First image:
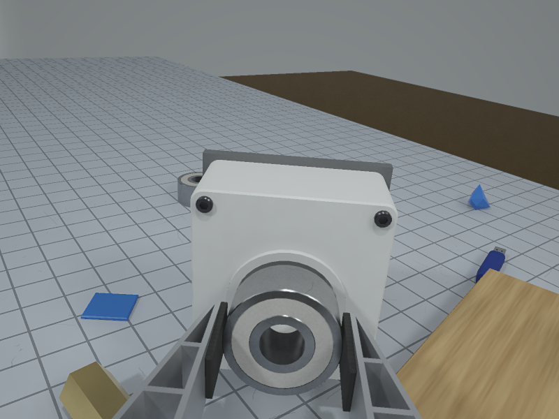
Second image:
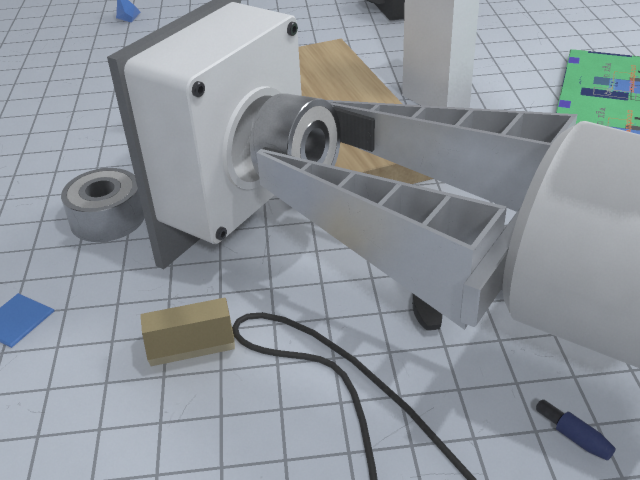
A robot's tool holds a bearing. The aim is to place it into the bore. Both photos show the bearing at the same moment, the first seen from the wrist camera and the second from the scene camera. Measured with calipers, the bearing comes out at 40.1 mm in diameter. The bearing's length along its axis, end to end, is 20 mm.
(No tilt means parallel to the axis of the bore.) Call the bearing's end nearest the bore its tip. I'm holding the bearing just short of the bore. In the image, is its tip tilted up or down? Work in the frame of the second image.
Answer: Down

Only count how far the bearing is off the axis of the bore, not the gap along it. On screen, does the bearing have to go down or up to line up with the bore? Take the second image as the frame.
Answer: Down

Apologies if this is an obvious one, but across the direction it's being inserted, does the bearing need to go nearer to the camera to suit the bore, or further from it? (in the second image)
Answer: further

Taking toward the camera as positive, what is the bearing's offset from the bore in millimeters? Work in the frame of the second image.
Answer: 2.2 mm

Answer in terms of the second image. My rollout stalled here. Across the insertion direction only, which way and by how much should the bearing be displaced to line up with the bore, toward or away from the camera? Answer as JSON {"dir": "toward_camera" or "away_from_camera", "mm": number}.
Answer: {"dir": "away_from_camera", "mm": 2.2}

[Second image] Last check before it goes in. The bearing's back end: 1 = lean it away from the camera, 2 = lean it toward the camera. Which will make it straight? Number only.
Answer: 1
